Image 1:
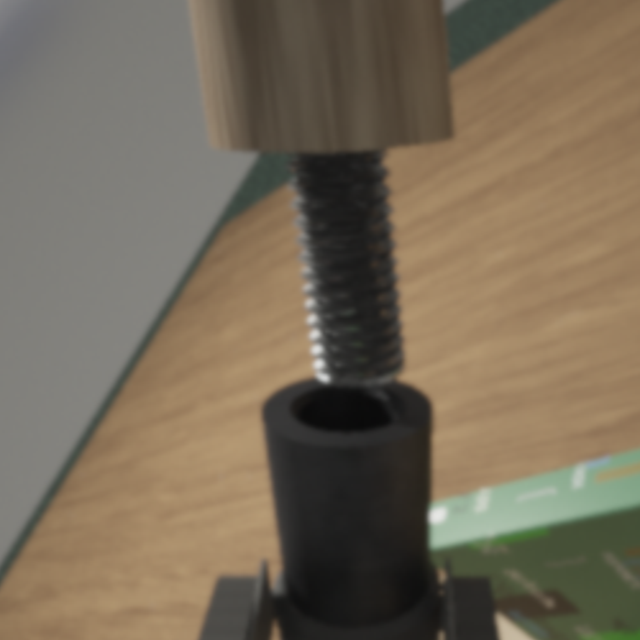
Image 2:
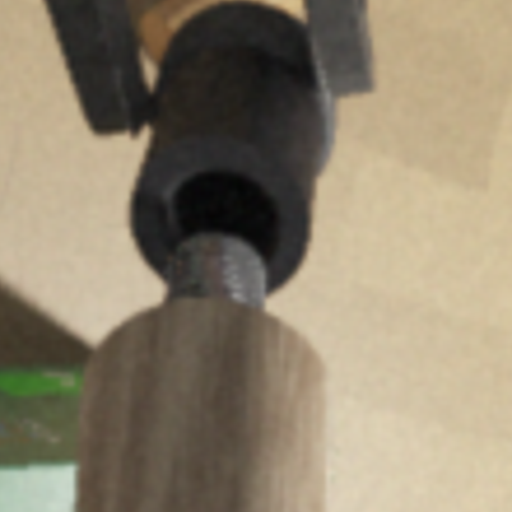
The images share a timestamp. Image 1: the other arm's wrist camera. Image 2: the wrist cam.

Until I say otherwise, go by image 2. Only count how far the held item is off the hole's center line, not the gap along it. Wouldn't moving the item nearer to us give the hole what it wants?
Yes
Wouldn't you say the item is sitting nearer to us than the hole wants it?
No
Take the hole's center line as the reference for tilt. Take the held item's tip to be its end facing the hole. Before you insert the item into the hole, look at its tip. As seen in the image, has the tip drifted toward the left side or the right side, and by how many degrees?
The left side, 5 degrees
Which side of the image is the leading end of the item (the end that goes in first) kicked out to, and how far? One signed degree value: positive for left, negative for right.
5°
